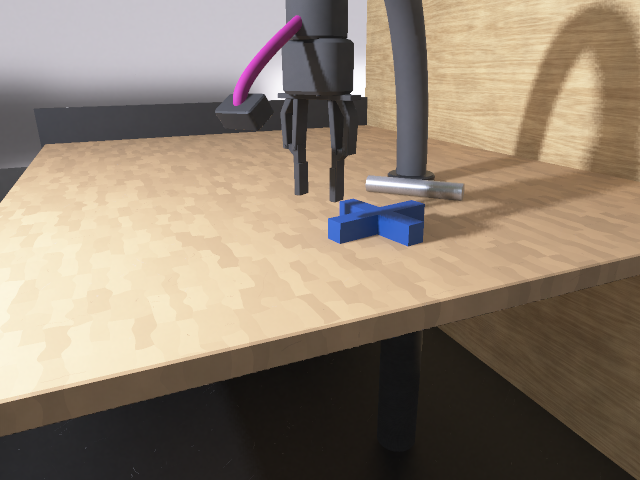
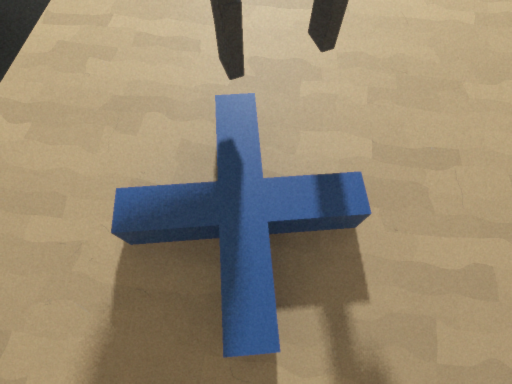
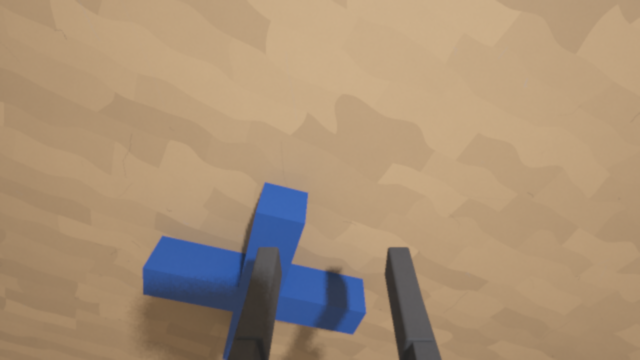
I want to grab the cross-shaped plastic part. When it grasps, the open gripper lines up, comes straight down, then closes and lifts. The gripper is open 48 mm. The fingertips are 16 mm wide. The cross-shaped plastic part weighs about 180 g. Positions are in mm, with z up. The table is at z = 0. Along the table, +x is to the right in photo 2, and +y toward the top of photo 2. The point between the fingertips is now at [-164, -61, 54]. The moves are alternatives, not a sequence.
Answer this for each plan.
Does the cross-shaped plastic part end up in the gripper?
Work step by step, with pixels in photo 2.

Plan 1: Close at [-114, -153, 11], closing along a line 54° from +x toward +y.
Open fingertips: [338, 256] and [376, 194]
Their height above the table: 11 mm
Way in: clear.
The fingers overlap it by 16 mm from their tips.
They meet a corner or a slope.
That's too steep for friction to hold.
Answer: No.

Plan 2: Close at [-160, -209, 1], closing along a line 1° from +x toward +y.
Open fingertips: [241, 327] and [327, 325]
Their height above the table: 1 mm
Way in: a finger hits the cross-shaped plastic part at [236, 308].
Answer: No.
